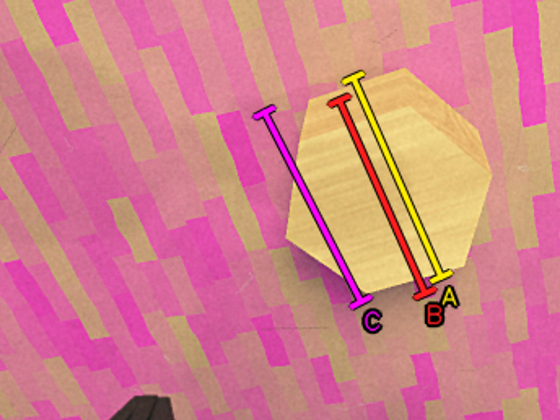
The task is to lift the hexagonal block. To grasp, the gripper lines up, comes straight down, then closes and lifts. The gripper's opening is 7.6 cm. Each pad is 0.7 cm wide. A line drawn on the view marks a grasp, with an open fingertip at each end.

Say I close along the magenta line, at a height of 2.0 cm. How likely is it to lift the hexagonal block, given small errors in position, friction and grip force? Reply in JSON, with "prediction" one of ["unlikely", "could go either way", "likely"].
{"prediction": "unlikely"}
